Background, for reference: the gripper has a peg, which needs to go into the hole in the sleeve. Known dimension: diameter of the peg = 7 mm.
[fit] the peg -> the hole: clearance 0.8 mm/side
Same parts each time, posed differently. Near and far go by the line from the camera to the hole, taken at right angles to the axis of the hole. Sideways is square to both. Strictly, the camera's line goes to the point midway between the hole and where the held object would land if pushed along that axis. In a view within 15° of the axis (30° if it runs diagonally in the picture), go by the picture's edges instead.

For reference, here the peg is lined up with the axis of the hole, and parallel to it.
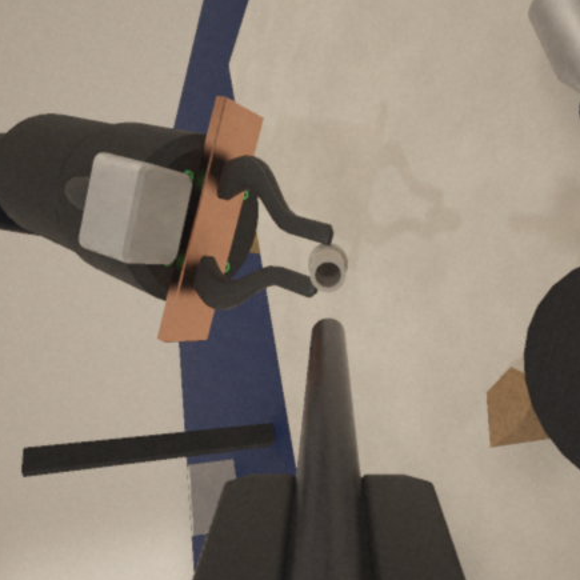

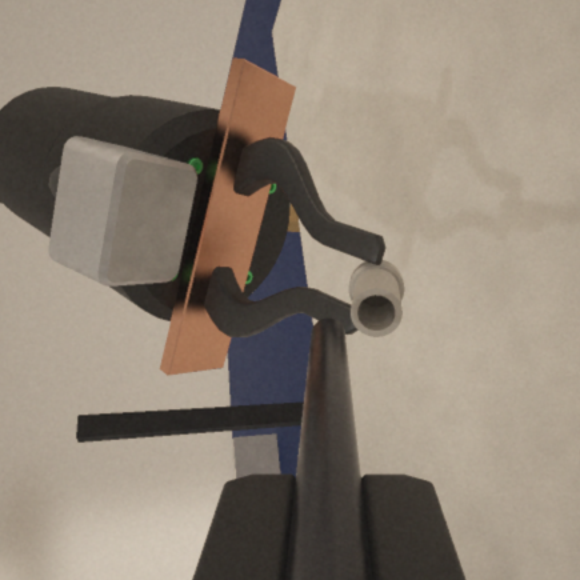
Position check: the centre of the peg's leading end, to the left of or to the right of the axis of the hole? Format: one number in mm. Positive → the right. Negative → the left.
-10
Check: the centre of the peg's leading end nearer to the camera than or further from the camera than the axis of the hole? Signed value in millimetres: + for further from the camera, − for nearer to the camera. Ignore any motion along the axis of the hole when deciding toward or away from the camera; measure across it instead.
2
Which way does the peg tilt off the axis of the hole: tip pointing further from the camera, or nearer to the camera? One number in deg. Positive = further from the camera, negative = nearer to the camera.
3.4
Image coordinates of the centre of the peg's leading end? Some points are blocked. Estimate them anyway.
(328, 334)

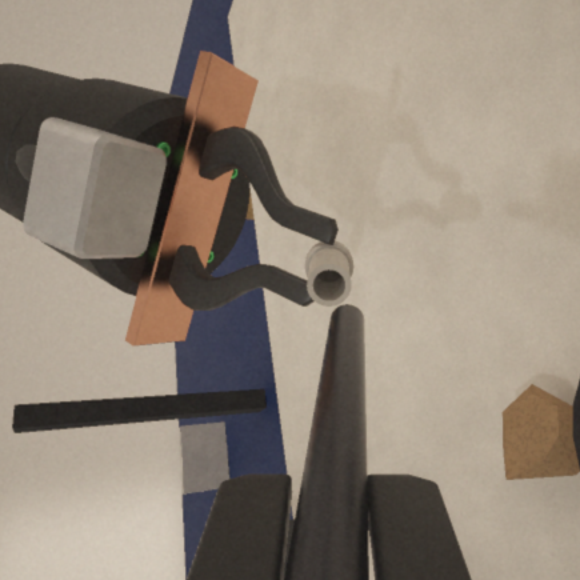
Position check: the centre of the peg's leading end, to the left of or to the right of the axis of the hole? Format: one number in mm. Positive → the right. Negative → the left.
4
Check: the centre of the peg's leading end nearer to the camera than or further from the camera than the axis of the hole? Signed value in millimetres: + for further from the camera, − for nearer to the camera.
-1
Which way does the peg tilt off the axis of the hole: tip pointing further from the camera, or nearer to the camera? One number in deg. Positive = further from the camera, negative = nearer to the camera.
0.5
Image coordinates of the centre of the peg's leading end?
(347, 320)

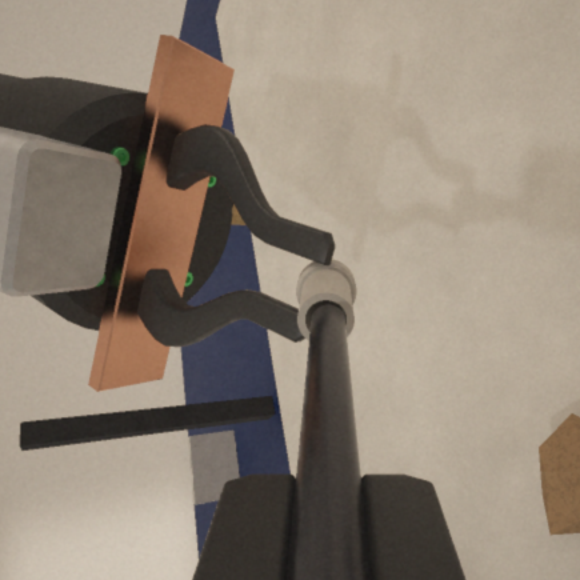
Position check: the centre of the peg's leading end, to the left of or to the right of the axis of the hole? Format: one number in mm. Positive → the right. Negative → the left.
0
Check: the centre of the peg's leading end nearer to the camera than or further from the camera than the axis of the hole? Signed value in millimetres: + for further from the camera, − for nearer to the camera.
0
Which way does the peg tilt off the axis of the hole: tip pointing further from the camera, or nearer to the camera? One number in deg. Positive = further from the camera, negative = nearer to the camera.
0.3
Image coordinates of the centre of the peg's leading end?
(328, 321)

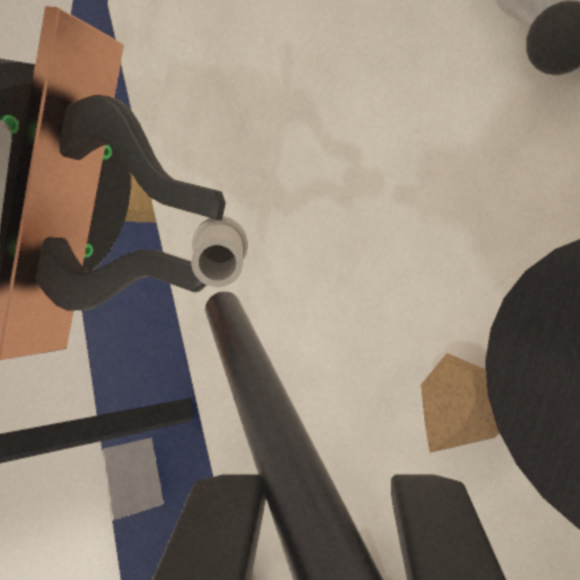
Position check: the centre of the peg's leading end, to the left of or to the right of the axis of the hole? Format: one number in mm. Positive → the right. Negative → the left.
2
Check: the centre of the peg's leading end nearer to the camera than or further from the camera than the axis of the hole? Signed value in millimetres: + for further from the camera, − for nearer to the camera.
4
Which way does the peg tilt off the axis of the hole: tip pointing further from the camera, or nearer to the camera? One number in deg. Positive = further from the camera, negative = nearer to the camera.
-2.4
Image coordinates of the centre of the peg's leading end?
(223, 307)

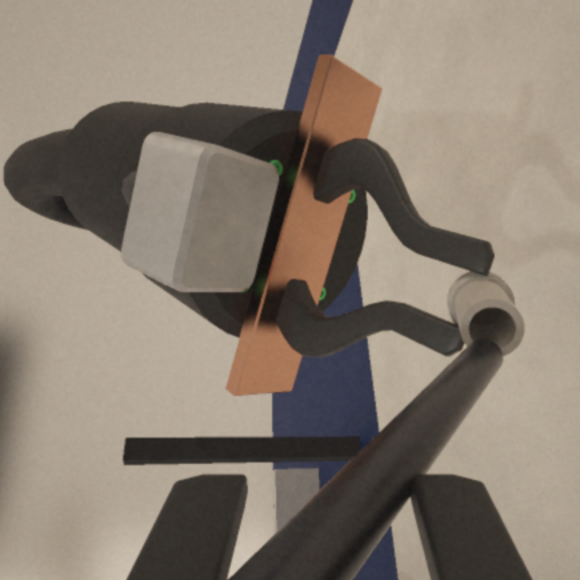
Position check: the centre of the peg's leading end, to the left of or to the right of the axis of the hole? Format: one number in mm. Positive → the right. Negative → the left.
-3
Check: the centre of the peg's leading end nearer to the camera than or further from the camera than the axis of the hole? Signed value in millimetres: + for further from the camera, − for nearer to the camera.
4
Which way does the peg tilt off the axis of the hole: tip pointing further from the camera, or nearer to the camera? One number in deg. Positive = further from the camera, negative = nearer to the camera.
9.7
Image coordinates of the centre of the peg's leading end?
(484, 356)

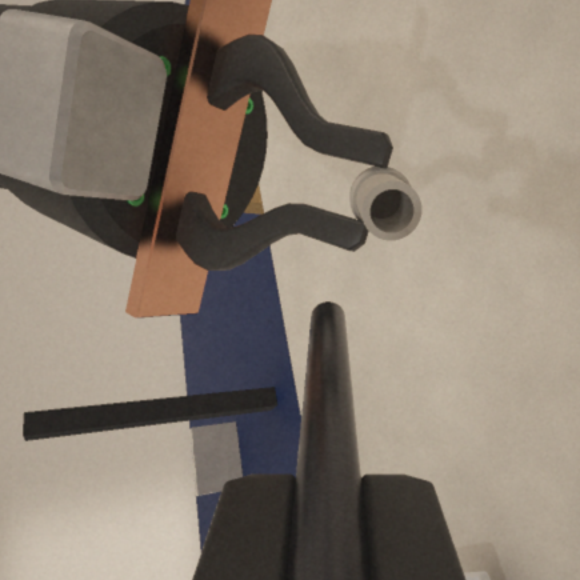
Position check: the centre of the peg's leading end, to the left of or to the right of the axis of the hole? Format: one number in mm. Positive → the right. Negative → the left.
-17
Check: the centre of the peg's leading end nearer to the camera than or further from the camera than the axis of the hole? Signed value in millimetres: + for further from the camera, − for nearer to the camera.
17
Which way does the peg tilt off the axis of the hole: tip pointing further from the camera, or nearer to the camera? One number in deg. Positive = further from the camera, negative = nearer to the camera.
0.0
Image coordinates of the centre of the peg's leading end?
(328, 317)

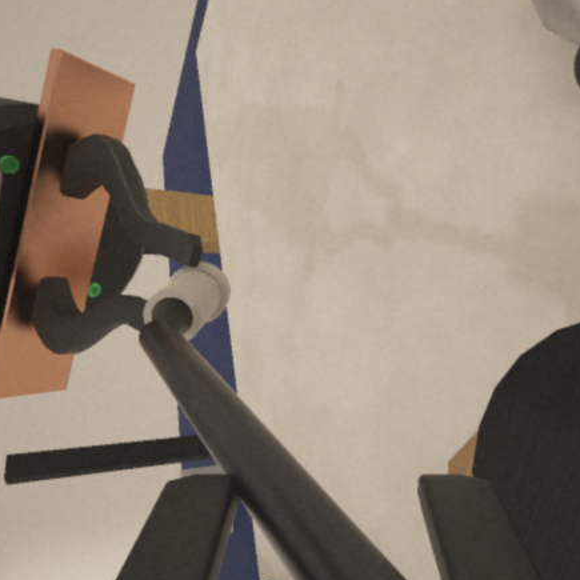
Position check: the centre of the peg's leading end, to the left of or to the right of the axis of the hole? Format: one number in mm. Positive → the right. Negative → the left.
0
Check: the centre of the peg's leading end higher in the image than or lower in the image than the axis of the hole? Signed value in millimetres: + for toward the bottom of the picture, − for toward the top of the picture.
1
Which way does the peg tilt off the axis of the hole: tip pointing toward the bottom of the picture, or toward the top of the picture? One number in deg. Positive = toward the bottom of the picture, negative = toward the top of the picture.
-2.4
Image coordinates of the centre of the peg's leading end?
(157, 336)
